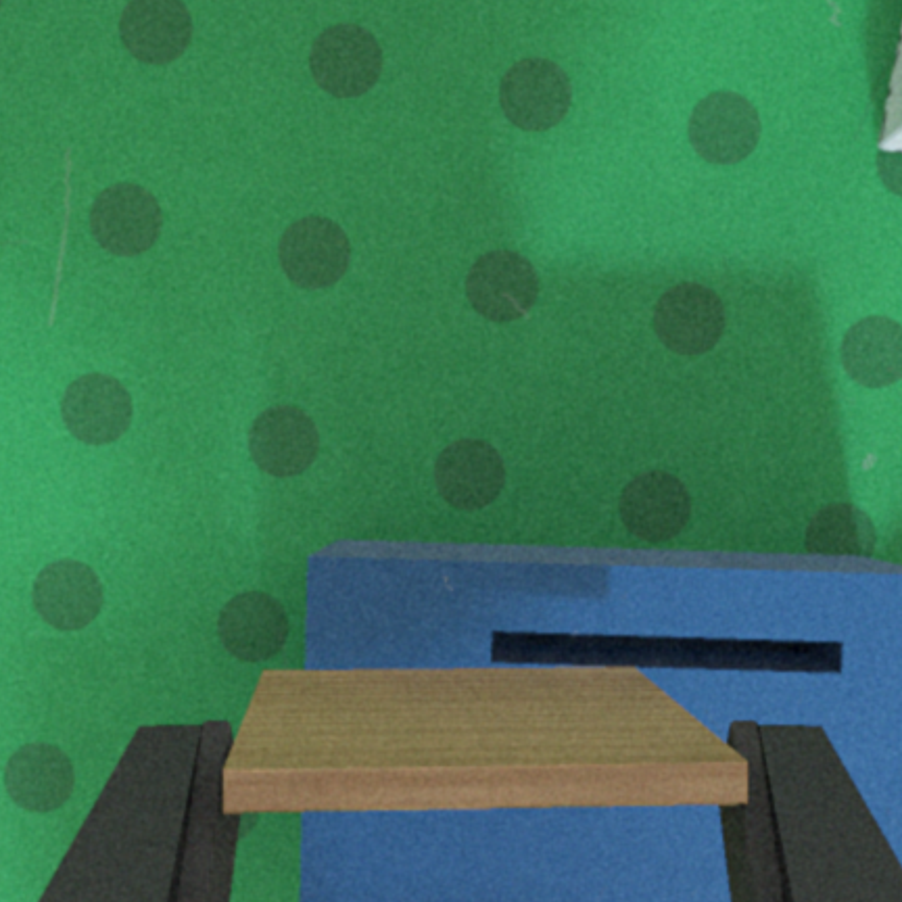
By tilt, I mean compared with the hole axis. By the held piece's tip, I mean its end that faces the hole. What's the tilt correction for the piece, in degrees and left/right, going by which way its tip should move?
4° right
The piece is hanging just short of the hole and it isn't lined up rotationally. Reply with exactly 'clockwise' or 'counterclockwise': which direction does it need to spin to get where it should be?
clockwise
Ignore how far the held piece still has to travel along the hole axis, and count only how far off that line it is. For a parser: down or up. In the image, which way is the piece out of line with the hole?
down
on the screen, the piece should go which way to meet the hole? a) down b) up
b
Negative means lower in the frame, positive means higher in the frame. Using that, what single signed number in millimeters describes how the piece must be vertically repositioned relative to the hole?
+2.0 mm
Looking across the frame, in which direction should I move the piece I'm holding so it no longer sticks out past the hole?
To the right.
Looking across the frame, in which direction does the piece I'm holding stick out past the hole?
To the left.
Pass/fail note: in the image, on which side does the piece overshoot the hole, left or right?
Left
